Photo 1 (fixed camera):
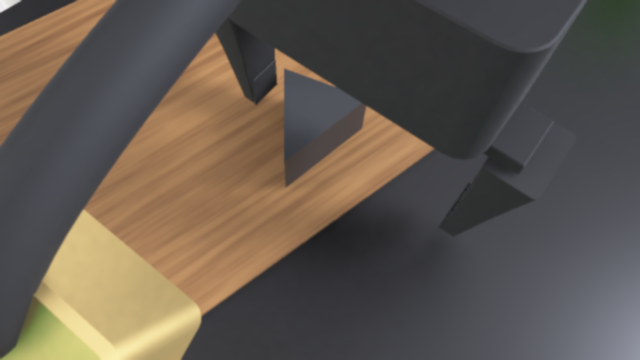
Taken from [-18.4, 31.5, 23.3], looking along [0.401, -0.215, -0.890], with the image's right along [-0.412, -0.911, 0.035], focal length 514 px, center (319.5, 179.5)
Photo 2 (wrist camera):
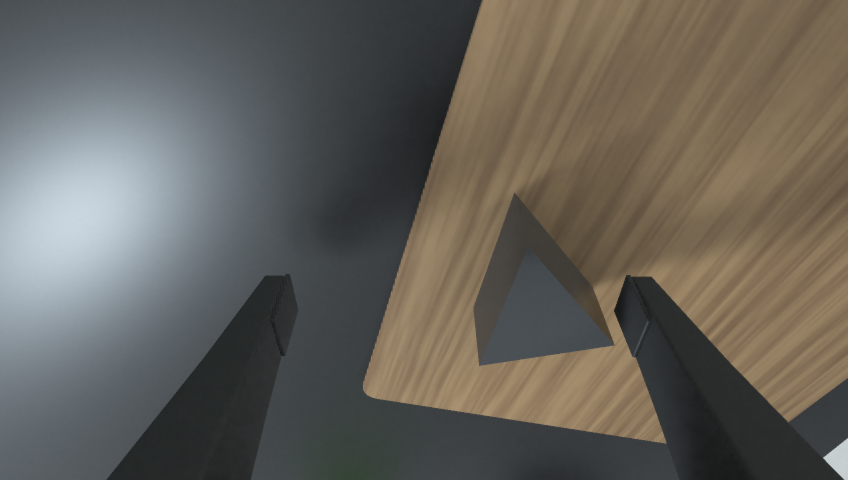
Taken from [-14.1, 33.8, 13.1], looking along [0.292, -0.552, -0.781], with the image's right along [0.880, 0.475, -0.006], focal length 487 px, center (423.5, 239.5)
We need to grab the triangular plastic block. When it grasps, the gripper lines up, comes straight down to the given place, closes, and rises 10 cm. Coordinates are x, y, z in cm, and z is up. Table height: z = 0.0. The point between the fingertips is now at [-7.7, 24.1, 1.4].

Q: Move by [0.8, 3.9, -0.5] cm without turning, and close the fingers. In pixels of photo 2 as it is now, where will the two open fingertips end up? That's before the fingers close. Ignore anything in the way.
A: [364, 209] and [723, 209]

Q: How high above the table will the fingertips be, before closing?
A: 0.9 cm

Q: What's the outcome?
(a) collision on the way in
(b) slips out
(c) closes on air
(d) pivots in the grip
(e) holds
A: e
